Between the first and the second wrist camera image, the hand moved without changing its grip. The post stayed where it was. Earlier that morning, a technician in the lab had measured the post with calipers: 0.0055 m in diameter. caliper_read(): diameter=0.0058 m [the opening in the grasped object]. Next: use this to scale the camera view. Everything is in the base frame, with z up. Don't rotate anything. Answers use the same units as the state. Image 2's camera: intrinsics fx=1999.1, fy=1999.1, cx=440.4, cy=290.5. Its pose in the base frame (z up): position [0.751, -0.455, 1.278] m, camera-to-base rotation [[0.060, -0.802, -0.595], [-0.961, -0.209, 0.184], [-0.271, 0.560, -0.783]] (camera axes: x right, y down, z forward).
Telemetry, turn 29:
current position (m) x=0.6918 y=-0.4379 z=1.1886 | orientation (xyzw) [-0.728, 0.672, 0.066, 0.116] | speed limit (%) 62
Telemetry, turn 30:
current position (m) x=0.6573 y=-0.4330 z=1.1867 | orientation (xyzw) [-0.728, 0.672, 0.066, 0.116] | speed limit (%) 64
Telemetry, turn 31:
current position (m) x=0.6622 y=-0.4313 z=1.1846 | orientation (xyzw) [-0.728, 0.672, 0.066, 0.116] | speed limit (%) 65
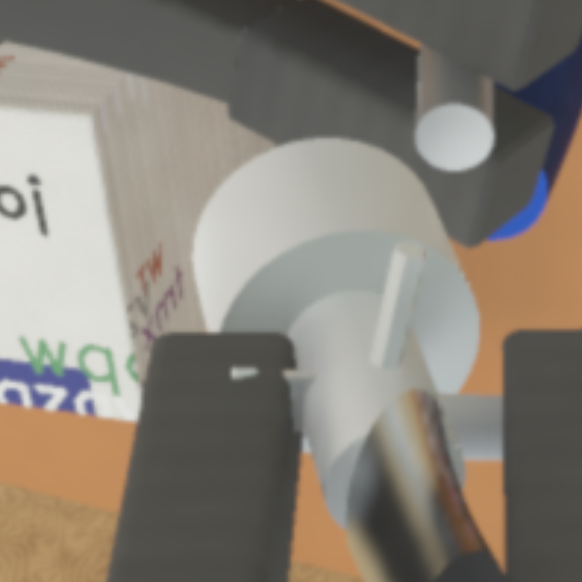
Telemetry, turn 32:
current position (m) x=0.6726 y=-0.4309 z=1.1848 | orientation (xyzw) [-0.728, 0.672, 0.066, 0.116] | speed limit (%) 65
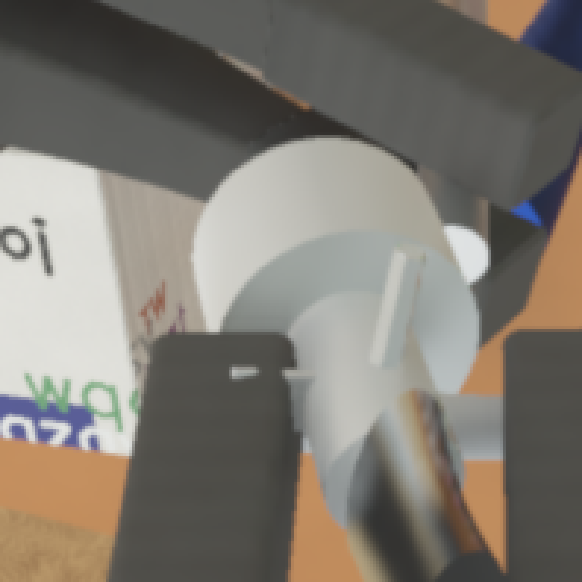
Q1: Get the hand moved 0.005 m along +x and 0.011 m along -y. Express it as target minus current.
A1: x=0.0050 y=-0.0110 z=0.0000
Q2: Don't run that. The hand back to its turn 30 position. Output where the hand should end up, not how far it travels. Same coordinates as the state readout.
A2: x=0.6573 y=-0.4330 z=1.1867
